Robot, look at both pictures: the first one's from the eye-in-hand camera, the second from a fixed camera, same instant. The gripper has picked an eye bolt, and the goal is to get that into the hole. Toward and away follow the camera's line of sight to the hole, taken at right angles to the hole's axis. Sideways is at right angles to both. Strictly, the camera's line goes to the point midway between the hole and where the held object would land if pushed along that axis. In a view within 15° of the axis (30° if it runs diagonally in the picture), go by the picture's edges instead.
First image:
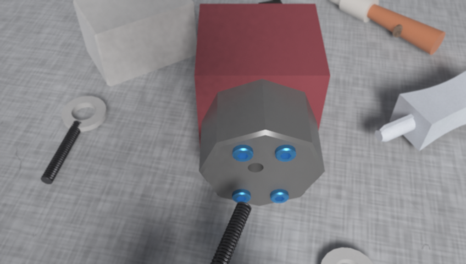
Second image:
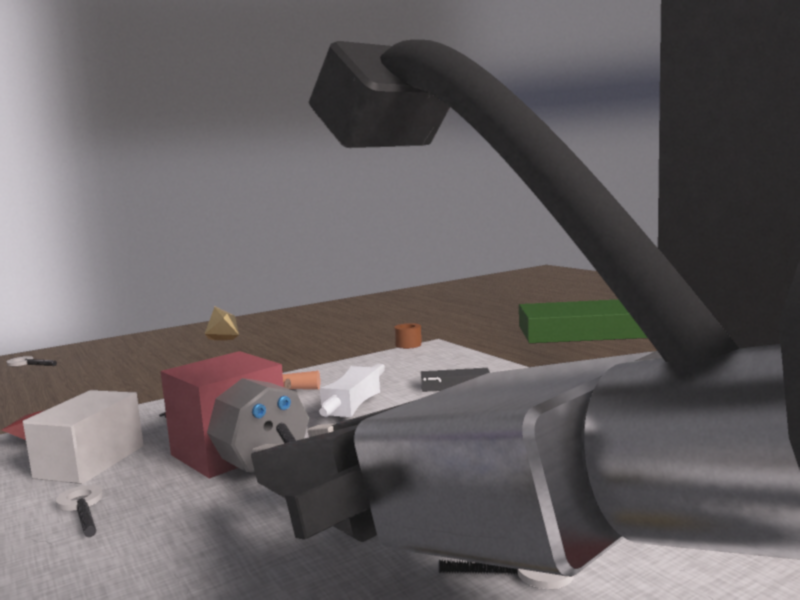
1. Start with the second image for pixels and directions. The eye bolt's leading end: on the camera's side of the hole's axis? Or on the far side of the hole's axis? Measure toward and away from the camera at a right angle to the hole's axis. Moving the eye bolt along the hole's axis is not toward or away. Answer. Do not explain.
camera's side
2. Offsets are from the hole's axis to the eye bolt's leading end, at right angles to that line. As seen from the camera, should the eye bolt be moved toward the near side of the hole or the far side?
far
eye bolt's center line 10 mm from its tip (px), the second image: (285, 435)
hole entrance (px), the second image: (268, 425)
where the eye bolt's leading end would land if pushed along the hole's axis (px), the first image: (243, 158)
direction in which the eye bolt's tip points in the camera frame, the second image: [-0.36, -0.15, 0.92]
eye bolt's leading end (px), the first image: (244, 206)
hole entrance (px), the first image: (255, 167)
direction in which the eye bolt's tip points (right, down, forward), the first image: [0.36, -0.70, 0.62]
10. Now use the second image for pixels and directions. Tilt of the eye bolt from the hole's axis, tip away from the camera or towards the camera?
away
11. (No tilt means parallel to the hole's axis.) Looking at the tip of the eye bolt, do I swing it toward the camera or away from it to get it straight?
Toward
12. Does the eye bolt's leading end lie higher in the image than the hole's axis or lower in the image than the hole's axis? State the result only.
higher
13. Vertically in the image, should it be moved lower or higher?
Lower
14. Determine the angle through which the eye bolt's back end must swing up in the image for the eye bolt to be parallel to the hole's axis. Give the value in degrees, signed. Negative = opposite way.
12.1
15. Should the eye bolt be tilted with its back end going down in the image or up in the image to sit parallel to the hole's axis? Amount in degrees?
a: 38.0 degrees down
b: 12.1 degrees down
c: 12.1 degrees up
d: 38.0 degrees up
c
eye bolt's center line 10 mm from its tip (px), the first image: (232, 233)
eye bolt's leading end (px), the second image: (281, 427)
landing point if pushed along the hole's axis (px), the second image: (259, 418)
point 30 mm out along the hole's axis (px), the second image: (304, 441)
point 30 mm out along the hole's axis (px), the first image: (259, 248)
